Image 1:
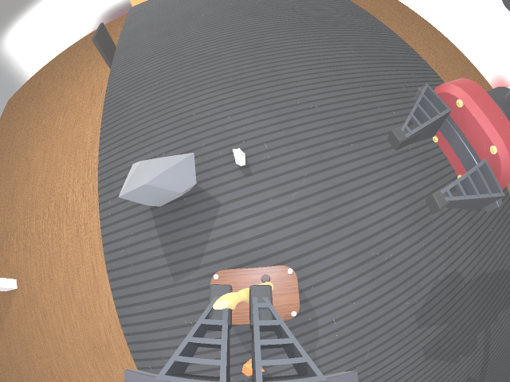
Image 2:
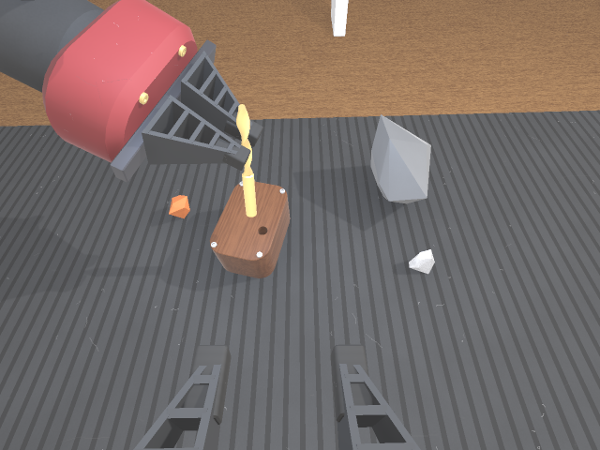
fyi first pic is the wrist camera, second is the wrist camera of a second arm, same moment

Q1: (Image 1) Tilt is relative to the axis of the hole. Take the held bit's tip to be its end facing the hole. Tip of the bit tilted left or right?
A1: Right
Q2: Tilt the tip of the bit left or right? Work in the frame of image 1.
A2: Left
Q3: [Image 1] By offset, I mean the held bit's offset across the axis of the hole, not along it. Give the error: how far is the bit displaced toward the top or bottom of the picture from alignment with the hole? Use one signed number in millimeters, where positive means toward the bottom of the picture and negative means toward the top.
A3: +4.1 mm
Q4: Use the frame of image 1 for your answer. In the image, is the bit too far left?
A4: No
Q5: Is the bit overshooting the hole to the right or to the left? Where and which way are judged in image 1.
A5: right
